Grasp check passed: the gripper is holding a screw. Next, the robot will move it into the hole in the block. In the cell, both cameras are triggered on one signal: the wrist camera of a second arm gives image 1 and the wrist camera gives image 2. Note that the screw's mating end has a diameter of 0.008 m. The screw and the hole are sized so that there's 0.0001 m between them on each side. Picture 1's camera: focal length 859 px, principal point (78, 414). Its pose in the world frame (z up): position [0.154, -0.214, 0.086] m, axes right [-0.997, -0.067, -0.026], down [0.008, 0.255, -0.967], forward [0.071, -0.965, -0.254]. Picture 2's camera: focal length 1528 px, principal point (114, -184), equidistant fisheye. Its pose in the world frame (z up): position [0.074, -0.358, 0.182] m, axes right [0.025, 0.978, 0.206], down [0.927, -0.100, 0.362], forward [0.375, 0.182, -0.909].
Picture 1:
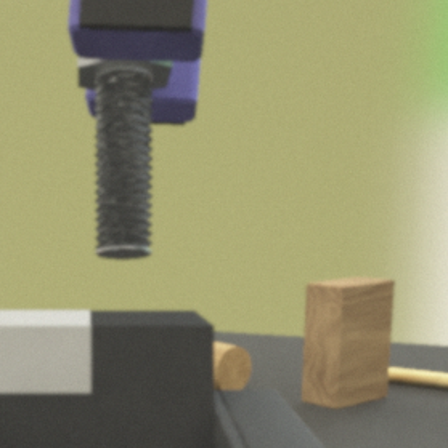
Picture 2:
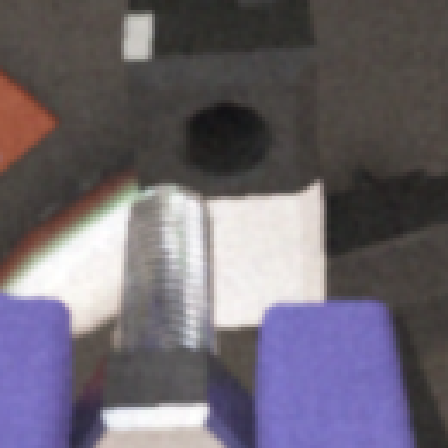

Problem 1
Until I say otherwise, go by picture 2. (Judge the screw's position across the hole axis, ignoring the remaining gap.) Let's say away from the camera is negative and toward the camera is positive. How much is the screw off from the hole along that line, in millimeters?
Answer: -2.0 mm
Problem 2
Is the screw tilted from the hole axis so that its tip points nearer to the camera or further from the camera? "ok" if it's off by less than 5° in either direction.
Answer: ok
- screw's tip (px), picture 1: (123, 255)
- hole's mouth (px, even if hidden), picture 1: (138, 316)
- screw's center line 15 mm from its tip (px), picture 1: (123, 145)
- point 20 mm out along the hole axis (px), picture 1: (138, 162)
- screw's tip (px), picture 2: (169, 219)
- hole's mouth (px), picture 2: (226, 143)
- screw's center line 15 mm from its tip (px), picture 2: (165, 330)
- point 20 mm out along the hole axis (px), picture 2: (230, 280)
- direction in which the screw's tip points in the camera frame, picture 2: [0.05, -0.37, 0.93]
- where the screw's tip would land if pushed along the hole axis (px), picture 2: (170, 162)
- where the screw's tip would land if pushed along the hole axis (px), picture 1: (123, 320)
